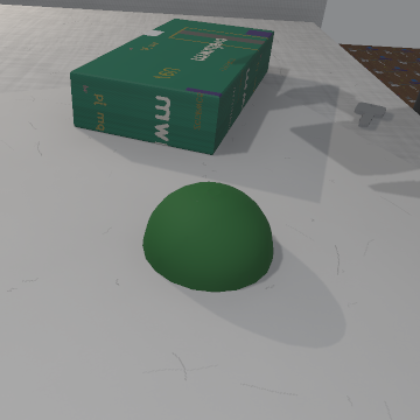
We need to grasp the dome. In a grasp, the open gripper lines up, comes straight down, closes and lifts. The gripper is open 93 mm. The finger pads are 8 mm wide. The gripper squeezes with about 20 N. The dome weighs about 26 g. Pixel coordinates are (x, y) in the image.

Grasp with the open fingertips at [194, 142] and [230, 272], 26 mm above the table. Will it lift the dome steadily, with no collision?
No.
